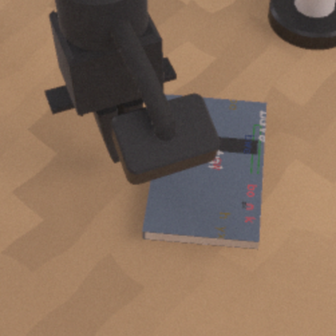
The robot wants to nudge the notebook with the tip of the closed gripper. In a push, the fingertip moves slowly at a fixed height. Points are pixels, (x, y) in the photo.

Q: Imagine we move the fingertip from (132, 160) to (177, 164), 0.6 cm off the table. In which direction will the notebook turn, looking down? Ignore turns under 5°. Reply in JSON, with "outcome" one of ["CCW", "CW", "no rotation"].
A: {"outcome": "no rotation"}
